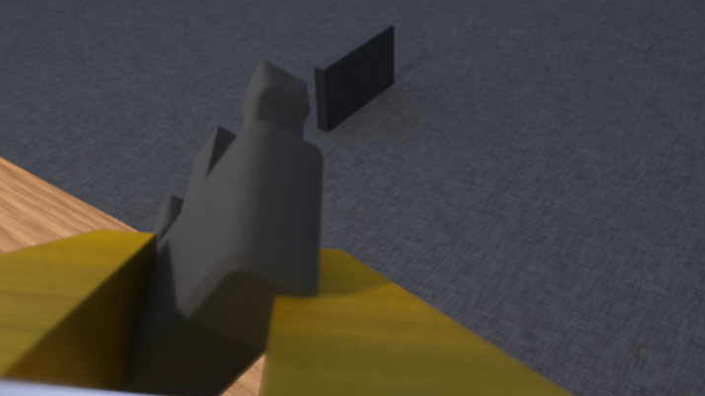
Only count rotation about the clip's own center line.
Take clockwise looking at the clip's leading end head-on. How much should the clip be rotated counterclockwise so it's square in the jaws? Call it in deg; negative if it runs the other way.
-29
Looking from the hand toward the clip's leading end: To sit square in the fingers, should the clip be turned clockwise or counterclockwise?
Counterclockwise
